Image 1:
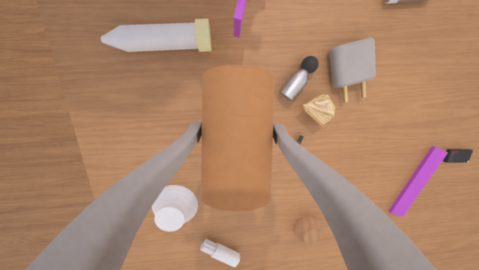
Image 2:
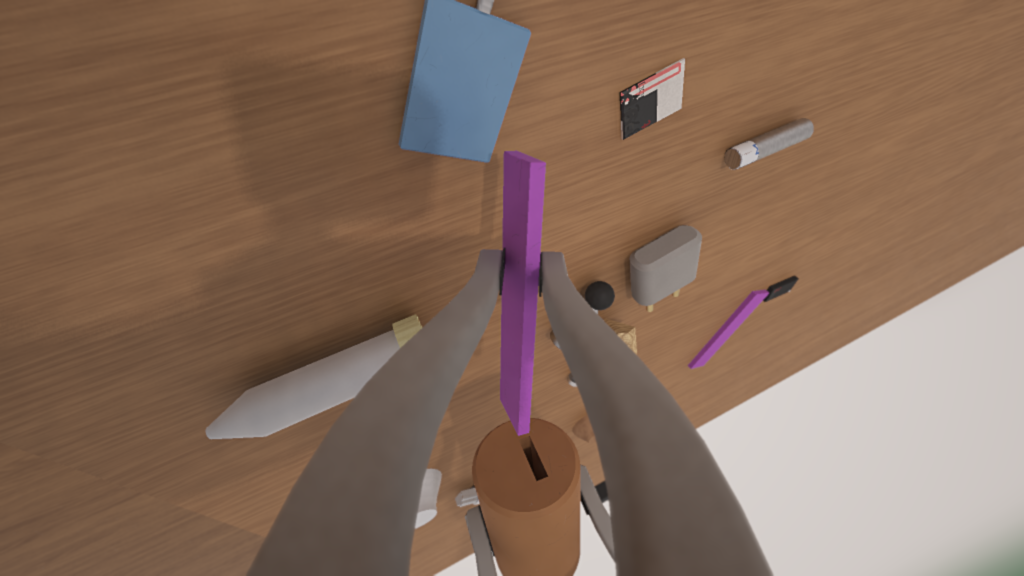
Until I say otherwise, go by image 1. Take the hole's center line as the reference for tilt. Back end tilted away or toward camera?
away
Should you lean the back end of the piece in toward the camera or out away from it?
toward
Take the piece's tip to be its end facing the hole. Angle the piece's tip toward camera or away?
away
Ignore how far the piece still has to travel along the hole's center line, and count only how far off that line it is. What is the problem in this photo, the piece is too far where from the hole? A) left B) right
A
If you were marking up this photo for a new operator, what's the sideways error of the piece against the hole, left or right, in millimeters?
Left, 5 mm
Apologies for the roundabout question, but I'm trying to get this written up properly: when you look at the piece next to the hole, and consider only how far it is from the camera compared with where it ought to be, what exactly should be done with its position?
Move it closer to the camera
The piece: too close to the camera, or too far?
Too far
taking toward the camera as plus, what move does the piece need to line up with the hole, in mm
+1 mm
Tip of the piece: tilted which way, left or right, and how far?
9° to the left
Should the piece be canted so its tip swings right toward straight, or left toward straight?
Right
